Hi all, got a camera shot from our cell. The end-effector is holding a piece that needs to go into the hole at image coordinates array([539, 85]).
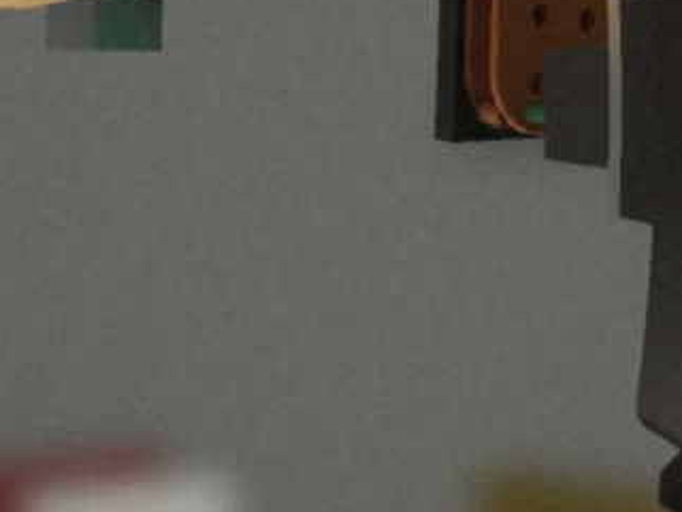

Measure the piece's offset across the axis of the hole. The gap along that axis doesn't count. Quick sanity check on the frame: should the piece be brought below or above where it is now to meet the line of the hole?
Above
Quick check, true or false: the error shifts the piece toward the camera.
True
